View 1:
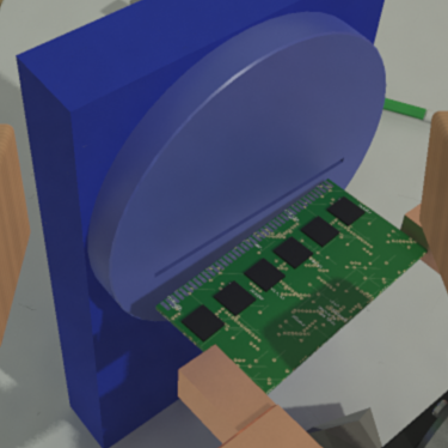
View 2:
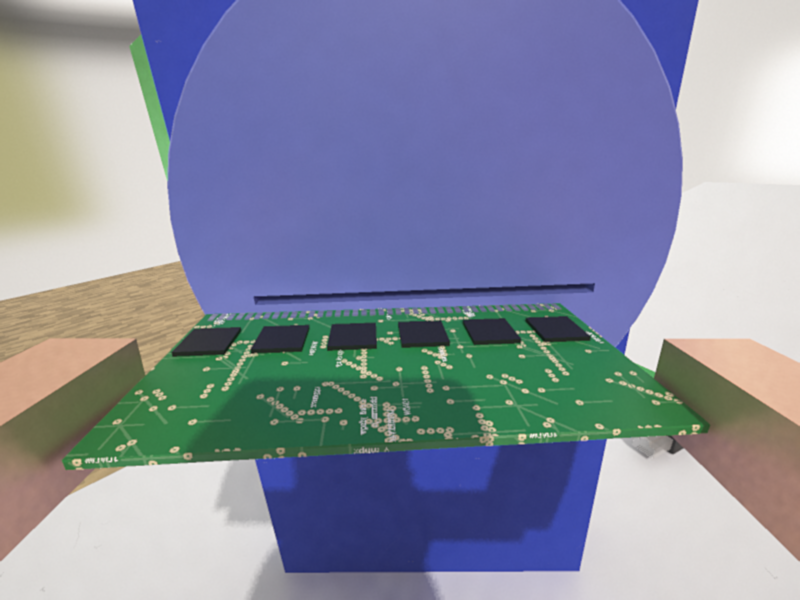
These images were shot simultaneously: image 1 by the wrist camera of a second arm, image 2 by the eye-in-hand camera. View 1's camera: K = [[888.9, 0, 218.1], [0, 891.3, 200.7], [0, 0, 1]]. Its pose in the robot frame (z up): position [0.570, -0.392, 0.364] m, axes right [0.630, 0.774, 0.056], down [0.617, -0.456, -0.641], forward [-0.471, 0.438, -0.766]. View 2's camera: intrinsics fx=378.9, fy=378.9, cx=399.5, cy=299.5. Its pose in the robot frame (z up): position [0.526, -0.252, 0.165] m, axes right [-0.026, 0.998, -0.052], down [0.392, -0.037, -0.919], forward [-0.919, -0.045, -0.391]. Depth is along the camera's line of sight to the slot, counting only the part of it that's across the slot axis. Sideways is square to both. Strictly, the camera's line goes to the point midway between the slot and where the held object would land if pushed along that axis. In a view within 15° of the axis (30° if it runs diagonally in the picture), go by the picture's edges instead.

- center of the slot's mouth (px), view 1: [254, 214]
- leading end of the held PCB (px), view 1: [247, 238]
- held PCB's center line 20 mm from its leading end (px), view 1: [291, 273]
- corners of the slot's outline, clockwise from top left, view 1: [157, 271], [341, 159], [340, 163], [157, 276]
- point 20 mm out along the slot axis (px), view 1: [294, 252]
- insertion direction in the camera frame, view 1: [-0.63, -0.62, 0.47]
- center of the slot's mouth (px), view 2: [420, 294]
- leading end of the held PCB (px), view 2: [388, 311]
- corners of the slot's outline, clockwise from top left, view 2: [257, 296], [590, 283], [588, 292], [259, 304]
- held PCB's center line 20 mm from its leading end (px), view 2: [394, 352]
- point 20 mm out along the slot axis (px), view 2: [423, 331]
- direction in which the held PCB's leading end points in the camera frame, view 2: [-0.08, -0.37, 0.93]
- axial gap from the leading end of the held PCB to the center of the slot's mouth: 6 mm
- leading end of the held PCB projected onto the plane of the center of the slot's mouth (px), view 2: [390, 301]
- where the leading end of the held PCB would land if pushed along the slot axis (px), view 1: [236, 228]

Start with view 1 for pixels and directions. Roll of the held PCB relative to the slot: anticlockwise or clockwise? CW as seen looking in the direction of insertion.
clockwise

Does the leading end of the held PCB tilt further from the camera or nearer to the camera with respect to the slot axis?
nearer

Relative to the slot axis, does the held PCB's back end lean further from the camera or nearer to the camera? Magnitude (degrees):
further, 2.0 degrees

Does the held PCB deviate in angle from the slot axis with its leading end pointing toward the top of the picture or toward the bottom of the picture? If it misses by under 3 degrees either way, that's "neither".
down

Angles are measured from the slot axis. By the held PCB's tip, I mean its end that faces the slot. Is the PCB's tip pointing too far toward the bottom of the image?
Yes

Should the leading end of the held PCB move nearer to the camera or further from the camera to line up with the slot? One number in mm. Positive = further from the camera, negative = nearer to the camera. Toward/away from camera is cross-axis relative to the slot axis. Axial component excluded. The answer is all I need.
+2

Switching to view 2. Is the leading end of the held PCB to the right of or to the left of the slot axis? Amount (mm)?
left, 8 mm

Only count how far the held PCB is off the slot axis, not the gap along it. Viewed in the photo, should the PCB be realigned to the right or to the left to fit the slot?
Right

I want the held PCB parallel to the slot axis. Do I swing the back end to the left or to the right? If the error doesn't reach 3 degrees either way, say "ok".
left

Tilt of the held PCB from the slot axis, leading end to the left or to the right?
left

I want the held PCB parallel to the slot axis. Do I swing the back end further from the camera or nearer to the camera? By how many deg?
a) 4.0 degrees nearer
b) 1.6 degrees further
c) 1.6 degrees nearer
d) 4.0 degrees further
b
